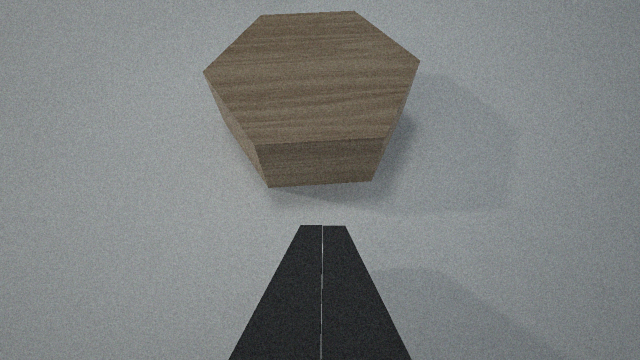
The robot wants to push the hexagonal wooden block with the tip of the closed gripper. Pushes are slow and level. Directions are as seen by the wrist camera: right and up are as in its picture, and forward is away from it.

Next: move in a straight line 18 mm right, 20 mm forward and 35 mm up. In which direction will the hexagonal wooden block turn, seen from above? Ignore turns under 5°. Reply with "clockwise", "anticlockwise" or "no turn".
anticlockwise
